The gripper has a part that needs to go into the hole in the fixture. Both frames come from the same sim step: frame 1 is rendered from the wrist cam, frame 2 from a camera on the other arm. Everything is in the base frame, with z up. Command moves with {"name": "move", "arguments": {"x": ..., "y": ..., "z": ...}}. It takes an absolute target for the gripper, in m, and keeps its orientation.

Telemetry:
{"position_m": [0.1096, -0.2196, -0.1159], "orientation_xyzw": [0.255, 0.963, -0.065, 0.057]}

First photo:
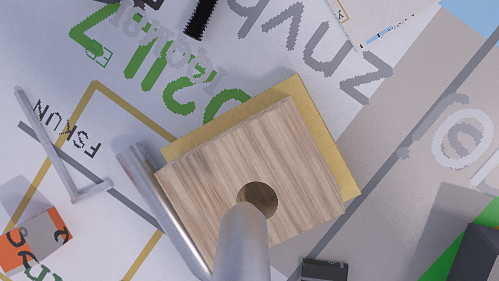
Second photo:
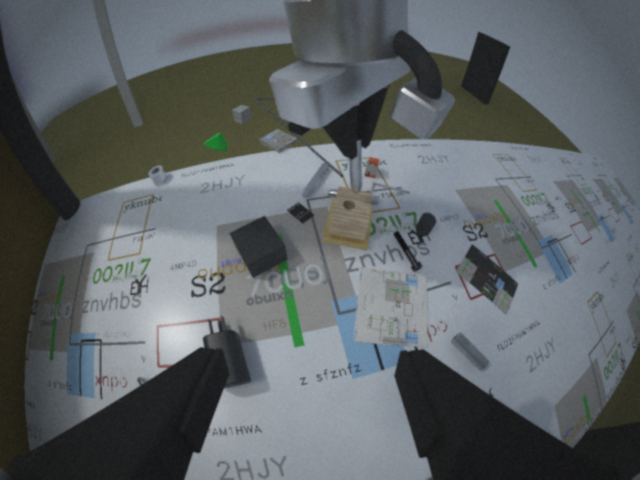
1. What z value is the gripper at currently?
-0.1159
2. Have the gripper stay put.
{"name": "move", "arguments": {"x": 0.1096, "y": -0.2196, "z": -0.1159}}
